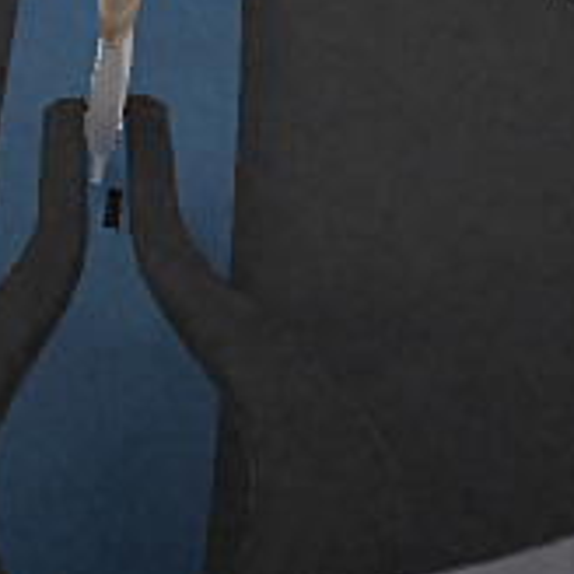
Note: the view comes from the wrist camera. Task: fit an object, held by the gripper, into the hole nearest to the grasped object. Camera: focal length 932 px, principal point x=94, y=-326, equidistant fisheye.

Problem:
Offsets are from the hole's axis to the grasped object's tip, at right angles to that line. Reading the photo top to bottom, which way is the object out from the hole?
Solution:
Toward the top

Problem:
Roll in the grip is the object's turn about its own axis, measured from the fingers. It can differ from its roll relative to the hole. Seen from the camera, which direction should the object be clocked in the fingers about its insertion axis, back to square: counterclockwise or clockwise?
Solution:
counterclockwise

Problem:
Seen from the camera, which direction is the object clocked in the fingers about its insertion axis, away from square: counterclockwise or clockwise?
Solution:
clockwise

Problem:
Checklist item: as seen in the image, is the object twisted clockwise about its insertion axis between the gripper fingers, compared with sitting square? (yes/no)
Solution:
Yes

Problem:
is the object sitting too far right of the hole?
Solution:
no

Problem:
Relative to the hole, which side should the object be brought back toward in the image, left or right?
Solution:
Right

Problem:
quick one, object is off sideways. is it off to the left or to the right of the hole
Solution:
to the left
